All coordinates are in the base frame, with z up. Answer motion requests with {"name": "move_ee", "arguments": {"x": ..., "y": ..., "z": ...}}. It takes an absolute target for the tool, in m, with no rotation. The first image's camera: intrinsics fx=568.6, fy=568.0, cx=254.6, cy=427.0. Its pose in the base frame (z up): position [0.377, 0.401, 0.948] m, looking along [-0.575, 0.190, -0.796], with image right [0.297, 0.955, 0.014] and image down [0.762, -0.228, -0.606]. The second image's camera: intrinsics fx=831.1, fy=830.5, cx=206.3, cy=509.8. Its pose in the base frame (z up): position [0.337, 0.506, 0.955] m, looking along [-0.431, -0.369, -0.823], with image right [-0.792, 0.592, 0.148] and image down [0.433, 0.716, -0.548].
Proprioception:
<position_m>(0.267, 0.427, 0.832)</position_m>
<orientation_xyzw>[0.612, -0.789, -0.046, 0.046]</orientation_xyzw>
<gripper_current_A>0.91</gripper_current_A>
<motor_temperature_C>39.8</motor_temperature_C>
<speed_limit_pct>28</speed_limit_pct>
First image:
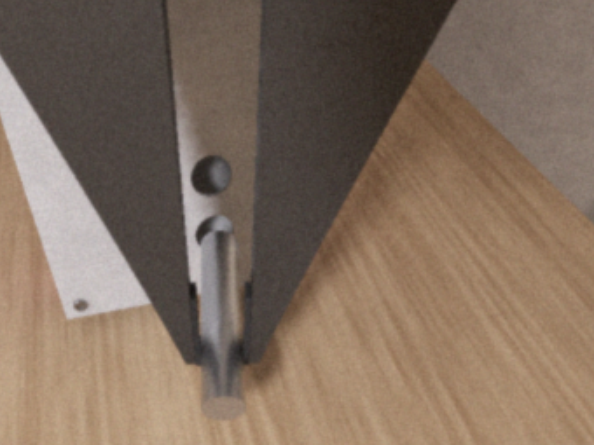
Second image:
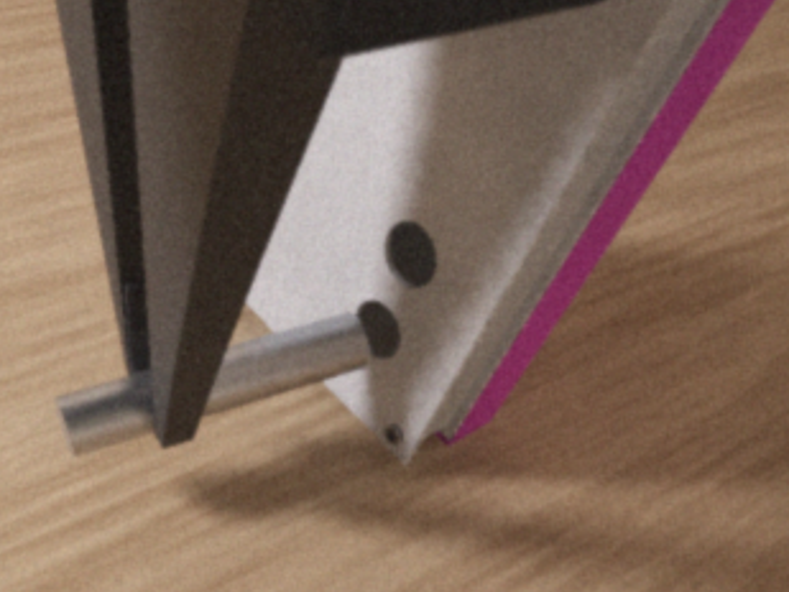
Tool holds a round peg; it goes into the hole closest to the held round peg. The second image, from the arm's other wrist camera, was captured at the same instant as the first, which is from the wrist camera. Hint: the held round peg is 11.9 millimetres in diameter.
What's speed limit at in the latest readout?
28%

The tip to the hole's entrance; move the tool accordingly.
{"name": "move_ee", "arguments": {"x": 0.260, "y": 0.427, "z": 0.832}}
